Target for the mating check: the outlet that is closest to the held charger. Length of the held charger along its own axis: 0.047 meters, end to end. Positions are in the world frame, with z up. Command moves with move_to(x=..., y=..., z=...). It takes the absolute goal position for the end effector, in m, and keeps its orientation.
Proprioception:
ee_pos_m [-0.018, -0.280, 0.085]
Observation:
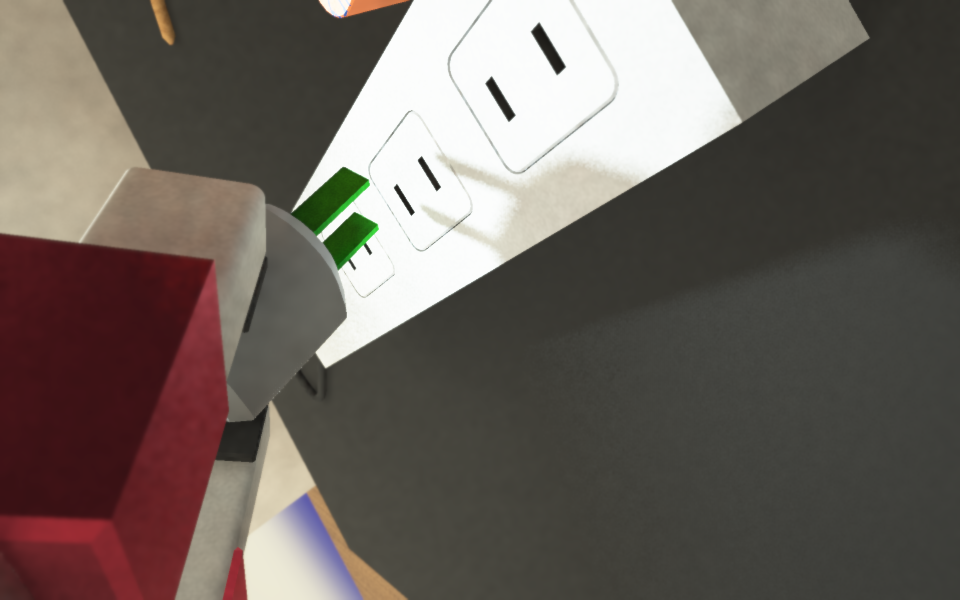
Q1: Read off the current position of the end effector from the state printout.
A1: [-0.018, -0.280, 0.085]

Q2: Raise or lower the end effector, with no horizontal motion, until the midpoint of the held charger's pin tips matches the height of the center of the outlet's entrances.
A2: move_to(x=-0.018, y=-0.280, z=0.076)
